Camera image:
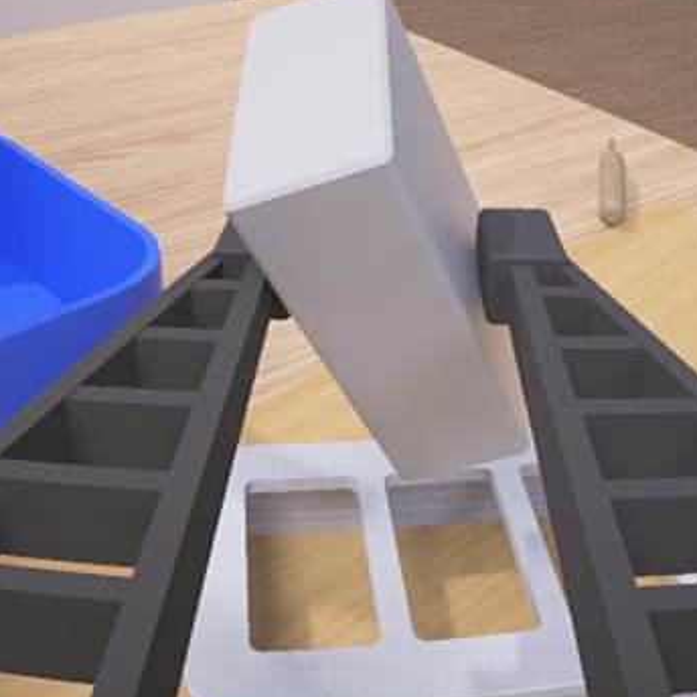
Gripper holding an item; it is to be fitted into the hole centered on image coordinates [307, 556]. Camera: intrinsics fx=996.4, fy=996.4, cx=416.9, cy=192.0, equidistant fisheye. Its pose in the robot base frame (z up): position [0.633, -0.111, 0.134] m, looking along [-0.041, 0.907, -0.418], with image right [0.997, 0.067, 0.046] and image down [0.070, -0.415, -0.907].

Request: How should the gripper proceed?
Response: Tilt the item's rear end 22 degrees right and 17 degrees to the far side, pivoting on its bottom. Twist it 8 degrees counterclockwise, as seen from its rear end. Move the item 21 mm left and 5 mm to the near side. Then push it straight in.

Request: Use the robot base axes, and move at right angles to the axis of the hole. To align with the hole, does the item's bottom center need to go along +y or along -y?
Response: -y

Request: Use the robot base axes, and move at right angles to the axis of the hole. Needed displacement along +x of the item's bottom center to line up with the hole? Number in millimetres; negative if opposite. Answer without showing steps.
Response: -21

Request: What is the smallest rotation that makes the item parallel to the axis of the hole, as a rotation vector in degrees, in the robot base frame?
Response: [-18, 21, 0]

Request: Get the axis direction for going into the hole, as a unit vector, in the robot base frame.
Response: [0.00, 0.00, -1.00]

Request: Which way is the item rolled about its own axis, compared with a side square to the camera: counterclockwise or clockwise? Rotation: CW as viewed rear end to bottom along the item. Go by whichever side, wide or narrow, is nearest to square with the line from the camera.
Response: Clockwise
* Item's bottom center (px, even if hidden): [455, 362]
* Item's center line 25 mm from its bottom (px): [394, 244]
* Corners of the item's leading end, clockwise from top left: [395, 288], [497, 259], [527, 451], [405, 481]
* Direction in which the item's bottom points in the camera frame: [0.33, 0.71, 0.62]
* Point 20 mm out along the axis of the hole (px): [304, 462]
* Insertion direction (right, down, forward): [-0.05, 0.91, 0.42]
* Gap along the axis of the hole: 35 mm
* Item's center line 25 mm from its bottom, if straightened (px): [467, 204]
